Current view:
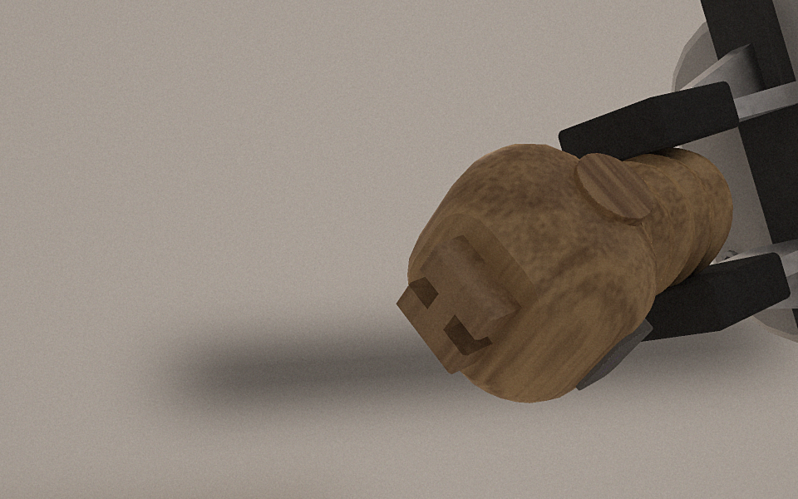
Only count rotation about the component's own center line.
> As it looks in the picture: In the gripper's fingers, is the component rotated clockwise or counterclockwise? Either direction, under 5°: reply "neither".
counterclockwise

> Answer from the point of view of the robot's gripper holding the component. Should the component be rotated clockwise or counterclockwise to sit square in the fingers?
counterclockwise
